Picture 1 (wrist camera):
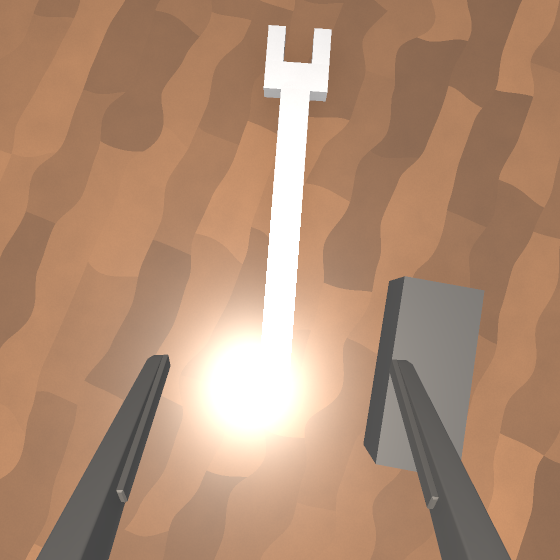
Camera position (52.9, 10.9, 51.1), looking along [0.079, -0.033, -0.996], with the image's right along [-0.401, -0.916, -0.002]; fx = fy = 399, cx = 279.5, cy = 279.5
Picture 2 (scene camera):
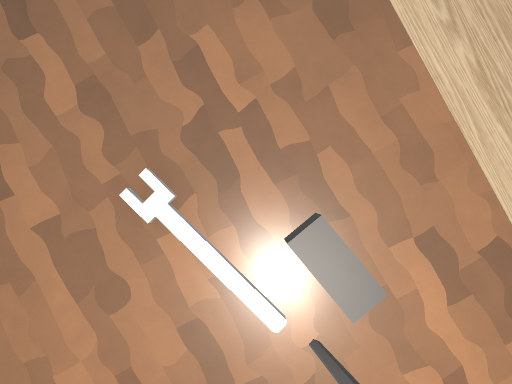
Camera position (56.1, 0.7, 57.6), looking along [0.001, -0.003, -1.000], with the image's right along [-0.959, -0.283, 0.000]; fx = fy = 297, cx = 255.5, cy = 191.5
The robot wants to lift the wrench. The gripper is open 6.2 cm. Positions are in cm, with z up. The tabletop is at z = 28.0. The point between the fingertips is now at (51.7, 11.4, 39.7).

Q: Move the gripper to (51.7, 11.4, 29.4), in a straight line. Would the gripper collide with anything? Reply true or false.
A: false
